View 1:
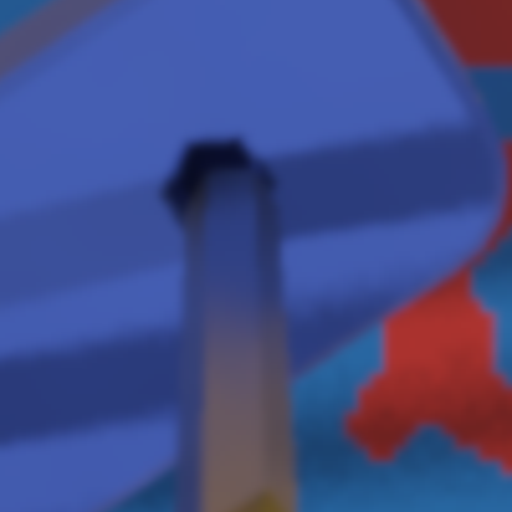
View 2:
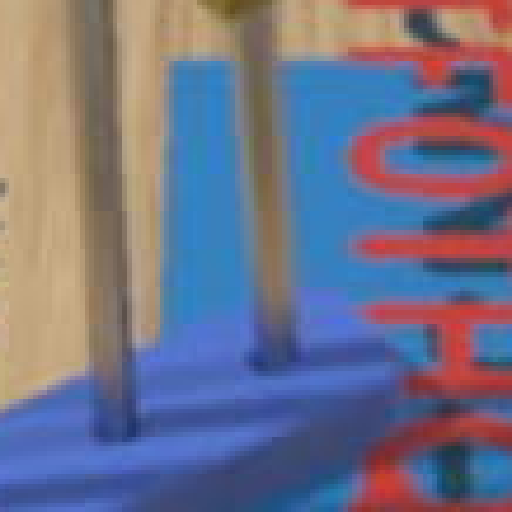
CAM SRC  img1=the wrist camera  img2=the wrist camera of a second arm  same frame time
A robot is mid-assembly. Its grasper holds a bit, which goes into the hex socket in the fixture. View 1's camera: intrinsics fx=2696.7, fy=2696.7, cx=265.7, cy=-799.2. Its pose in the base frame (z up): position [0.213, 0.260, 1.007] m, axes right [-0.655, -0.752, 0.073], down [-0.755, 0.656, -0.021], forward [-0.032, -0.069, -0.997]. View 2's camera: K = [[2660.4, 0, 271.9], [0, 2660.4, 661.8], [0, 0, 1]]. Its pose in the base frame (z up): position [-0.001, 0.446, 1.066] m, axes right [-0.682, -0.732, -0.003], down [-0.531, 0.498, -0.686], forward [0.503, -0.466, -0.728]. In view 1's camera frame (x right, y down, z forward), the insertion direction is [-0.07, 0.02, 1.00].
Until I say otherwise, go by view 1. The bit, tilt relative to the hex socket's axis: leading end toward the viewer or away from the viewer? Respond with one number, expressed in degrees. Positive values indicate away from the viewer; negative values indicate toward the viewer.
-1
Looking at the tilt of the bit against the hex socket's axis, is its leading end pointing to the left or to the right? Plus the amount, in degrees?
right, 3°
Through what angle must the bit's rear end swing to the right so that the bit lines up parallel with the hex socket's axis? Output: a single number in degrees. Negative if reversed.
3
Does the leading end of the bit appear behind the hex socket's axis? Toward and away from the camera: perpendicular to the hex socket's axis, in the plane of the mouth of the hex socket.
yes
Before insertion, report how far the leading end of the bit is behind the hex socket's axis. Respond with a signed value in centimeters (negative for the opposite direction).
0.10
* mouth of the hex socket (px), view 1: (218, 188)
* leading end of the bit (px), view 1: (232, 208)
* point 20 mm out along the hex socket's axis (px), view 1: (243, 344)
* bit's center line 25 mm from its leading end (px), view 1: (235, 429)
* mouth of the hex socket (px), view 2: (271, 357)
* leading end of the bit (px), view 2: (277, 361)
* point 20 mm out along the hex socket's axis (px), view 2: (270, 217)
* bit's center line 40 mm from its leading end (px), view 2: (255, 70)
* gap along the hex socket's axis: 0.03 cm
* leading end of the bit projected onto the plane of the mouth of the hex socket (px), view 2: (277, 362)
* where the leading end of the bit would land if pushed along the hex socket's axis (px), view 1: (231, 206)
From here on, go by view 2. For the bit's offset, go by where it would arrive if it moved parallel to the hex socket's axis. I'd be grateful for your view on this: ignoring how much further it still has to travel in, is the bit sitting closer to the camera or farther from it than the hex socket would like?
closer
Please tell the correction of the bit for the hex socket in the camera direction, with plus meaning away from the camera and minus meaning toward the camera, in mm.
+0.9 mm
